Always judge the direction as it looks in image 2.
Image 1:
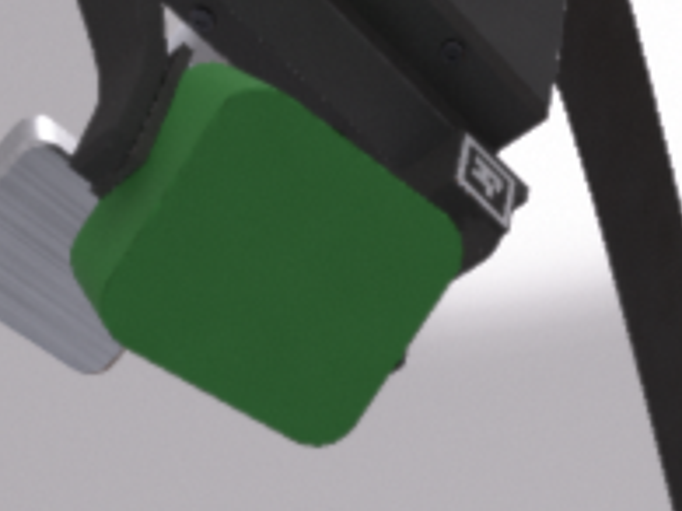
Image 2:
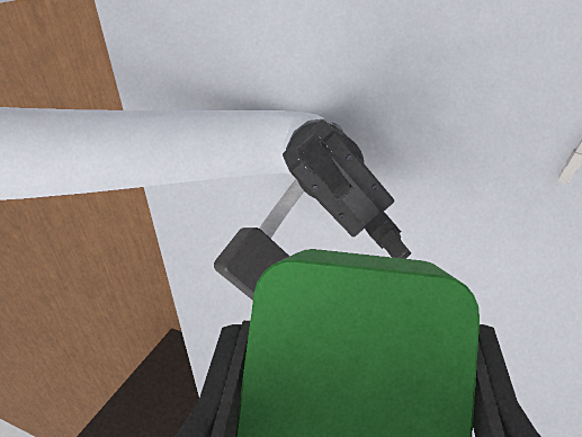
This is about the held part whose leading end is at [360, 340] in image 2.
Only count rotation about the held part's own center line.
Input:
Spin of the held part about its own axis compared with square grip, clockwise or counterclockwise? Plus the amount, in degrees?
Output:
5.9° clockwise

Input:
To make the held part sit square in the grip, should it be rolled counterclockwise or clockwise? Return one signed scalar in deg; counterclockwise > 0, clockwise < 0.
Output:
5.9
